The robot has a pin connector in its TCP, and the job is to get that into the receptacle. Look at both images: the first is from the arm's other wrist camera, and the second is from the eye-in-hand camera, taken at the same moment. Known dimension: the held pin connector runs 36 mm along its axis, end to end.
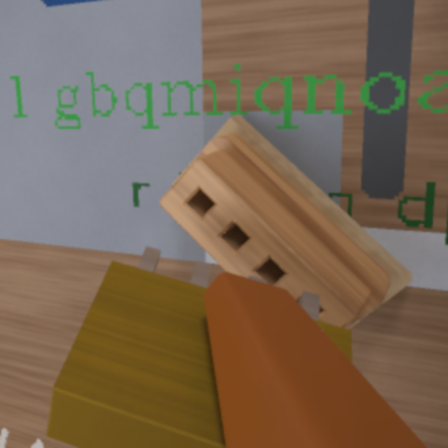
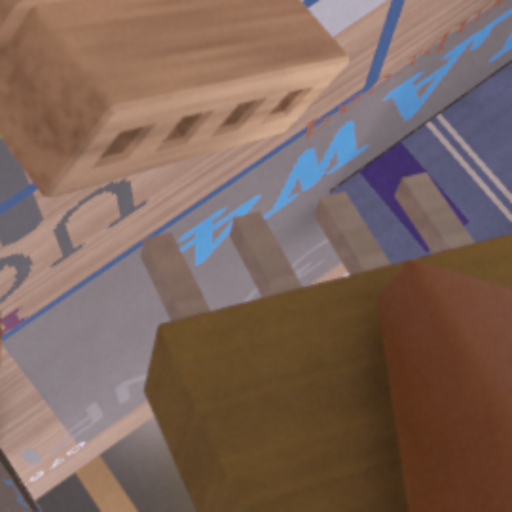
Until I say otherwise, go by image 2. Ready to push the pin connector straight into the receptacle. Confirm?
Not yet. Tilt the pin connector's back end 7.2 degrees right and 19.2 degrees farther from the camera, pivoting on its leading end. Twist it 24.1 degrees clockwise, as seen from its back end. Then slide it straight in.
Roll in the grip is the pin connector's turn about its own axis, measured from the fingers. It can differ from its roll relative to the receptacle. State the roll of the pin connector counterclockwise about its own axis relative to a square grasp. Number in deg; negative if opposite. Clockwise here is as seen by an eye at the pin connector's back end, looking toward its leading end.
17.8
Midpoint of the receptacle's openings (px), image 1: [251, 255]
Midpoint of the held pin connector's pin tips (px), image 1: [228, 275]
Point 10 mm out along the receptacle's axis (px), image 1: [230, 274]
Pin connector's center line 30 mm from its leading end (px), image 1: [195, 423]
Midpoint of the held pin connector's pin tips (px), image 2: [287, 213]
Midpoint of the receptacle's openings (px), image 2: [212, 123]
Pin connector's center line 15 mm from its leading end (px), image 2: [372, 358]
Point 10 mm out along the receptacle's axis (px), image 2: [283, 212]
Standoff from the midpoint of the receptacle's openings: 10.3 mm
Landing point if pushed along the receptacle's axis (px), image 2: [214, 121]
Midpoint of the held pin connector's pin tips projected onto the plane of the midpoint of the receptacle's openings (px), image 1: [250, 256]
